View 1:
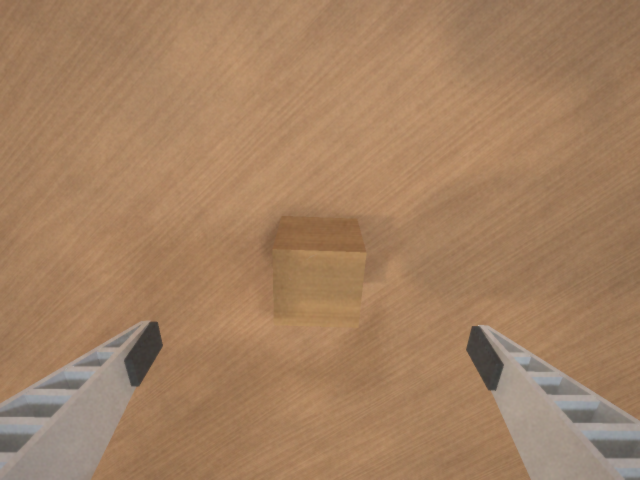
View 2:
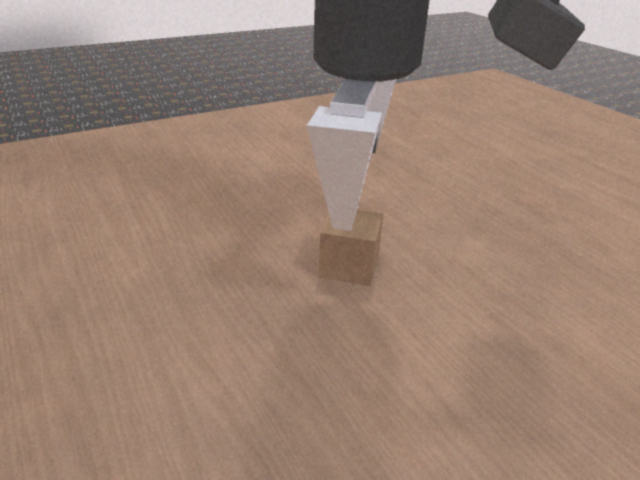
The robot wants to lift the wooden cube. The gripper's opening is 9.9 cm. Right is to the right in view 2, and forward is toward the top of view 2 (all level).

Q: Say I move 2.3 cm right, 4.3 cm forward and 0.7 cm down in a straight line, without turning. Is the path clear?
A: Yes.
